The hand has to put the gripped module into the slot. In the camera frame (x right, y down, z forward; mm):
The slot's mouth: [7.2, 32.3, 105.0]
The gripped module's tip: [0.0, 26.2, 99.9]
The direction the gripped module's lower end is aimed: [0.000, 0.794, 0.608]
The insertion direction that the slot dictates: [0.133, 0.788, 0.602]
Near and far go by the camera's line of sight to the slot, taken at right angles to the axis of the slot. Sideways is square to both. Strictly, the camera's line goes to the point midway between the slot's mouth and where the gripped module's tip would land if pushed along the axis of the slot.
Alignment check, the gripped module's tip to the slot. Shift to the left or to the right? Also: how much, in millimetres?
6.1 mm right

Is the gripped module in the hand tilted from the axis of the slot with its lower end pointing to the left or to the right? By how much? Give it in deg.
7.6° left

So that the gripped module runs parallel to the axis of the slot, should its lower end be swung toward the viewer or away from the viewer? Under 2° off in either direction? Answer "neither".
neither
